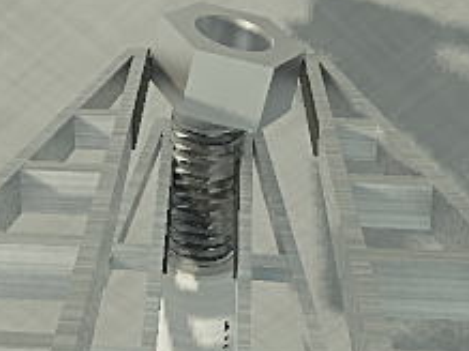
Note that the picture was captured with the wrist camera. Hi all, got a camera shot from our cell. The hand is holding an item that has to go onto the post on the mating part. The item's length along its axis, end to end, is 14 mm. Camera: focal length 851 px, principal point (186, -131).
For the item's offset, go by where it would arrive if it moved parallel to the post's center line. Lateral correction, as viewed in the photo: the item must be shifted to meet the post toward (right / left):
Left

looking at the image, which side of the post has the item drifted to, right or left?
right

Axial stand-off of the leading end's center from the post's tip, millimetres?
6 mm

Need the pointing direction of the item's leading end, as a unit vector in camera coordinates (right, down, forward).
[-0.23, 0.95, 0.20]

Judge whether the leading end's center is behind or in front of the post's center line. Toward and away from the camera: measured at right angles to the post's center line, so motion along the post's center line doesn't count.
in front

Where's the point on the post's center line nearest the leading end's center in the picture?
(210, 85)

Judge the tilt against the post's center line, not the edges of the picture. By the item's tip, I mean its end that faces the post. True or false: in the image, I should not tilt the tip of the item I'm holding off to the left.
True

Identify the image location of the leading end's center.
(218, 94)

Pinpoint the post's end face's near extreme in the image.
(208, 128)

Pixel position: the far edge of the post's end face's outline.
(210, 95)

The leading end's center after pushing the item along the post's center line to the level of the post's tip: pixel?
(216, 120)

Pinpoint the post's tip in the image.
(209, 111)

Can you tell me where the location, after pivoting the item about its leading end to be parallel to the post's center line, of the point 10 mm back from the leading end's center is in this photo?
(221, 47)

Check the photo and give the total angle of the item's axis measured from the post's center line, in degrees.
10.3
